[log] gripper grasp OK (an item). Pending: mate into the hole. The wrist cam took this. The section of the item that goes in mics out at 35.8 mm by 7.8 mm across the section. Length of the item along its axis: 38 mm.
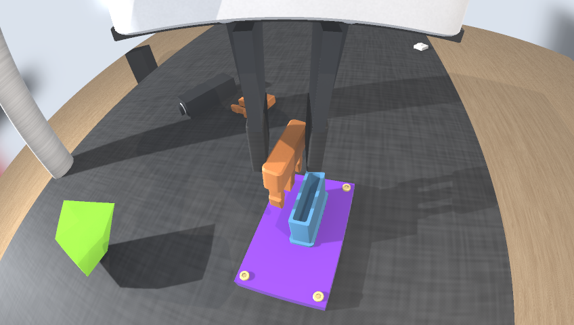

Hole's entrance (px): (307, 195)
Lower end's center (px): (286, 185)
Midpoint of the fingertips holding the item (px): (286, 153)
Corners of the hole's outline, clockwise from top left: (308, 172), (321, 174), (306, 222), (292, 219)
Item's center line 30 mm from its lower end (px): (286, 153)
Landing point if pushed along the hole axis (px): (287, 188)
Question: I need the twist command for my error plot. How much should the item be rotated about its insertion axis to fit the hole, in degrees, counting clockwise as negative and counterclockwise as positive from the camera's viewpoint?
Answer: 4°
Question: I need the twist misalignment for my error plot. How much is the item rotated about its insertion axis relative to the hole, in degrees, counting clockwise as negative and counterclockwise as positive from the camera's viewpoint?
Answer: -4°
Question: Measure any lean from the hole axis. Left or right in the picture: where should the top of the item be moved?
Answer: Left
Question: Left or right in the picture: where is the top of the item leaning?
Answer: Right
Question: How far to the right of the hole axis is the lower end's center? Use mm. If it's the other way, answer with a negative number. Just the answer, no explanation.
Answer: -11.8
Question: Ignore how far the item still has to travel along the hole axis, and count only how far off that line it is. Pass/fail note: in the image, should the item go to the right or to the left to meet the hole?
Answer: To the right
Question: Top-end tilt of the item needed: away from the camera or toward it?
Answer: The top end needs tilting 5° away from the camera.
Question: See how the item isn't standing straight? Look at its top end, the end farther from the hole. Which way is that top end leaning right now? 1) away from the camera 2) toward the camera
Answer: 2
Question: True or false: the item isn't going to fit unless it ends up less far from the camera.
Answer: True
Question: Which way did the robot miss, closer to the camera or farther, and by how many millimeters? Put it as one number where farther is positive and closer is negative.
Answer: +8.3 mm
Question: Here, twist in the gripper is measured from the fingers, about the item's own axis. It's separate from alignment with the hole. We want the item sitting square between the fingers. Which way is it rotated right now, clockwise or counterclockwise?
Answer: Right now it's rotated clockwise, by 22°.
